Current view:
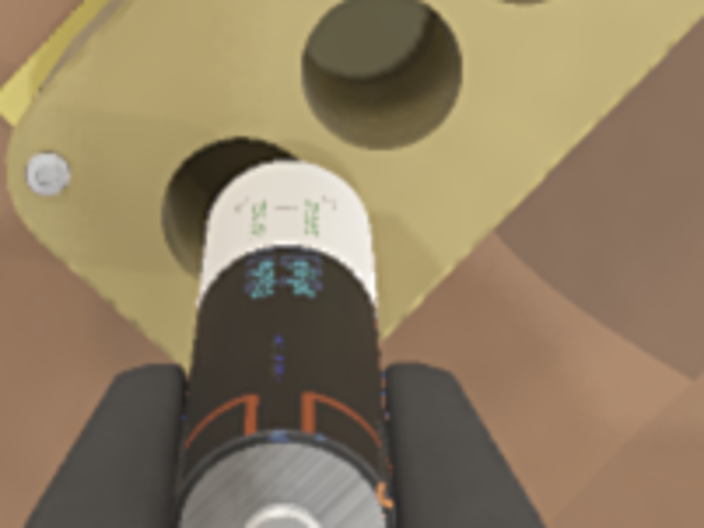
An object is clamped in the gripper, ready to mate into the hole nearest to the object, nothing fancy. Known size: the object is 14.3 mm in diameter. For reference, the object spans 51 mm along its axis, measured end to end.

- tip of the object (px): (288, 236)
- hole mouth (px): (241, 215)
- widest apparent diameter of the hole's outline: 161 px
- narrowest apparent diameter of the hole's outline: 155 px
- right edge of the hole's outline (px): (322, 218)
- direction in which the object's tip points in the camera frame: [-0.01, -0.26, 0.97]
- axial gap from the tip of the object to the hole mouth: 6.5 mm
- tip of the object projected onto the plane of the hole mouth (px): (288, 217)
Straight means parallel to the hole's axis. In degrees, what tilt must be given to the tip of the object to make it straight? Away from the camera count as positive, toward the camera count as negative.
+6°
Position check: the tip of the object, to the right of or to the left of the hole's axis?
right
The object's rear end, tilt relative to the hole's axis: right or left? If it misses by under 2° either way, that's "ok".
ok
